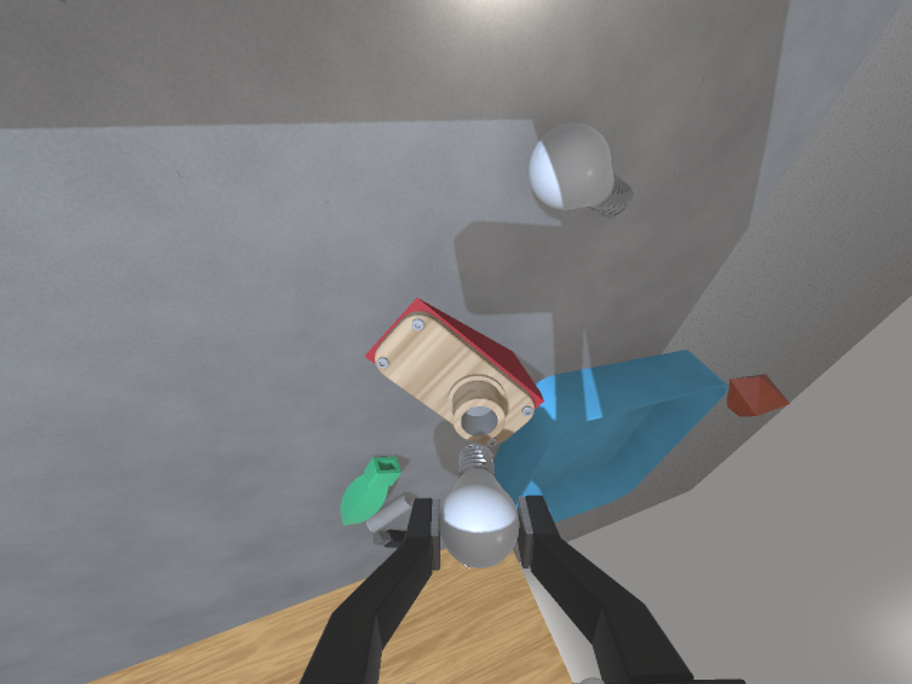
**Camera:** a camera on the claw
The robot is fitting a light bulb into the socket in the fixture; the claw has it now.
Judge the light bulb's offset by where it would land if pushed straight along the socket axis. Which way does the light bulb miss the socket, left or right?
left

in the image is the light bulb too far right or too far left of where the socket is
too far left

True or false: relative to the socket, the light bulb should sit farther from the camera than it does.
False

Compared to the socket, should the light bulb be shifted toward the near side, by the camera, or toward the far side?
Toward the near side, 9.1 mm.

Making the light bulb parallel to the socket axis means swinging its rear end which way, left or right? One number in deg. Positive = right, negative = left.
+2

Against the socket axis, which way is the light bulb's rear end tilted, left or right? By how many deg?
left, 2°

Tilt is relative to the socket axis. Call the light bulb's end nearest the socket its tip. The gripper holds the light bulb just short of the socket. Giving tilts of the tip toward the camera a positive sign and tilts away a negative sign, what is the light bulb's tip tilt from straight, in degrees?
+2°

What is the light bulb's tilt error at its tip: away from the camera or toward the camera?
The tip is off by 2° toward the camera.

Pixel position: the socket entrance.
(479, 421)

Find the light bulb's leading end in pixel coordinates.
(475, 455)

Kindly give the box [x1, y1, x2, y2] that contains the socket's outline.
[460, 406, 497, 436]

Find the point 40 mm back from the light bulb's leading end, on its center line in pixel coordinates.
(480, 549)

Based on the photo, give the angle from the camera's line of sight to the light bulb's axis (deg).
45°

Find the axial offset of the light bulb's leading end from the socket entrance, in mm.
9.9 mm

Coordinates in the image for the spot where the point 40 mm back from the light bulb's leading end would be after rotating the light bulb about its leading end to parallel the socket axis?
(484, 545)
